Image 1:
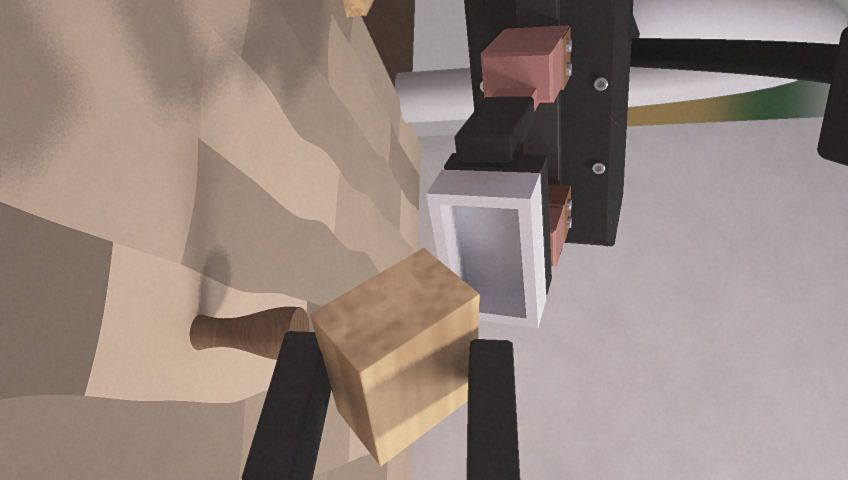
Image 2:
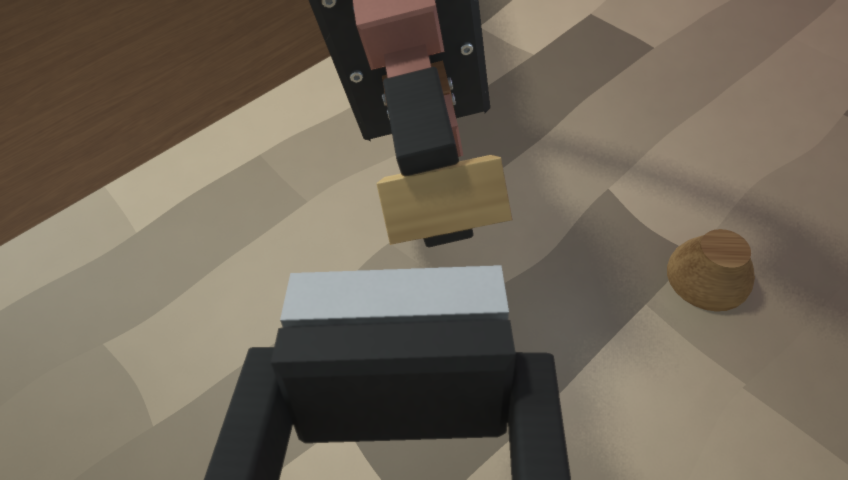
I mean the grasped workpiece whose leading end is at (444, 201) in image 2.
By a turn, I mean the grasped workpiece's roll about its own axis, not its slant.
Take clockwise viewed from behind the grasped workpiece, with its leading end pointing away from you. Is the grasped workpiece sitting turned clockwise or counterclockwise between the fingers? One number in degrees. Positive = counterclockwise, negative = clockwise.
2.5

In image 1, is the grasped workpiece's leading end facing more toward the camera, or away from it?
away

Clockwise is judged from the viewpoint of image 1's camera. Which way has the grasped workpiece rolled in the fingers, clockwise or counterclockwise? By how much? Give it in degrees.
counterclockwise, 2.5°
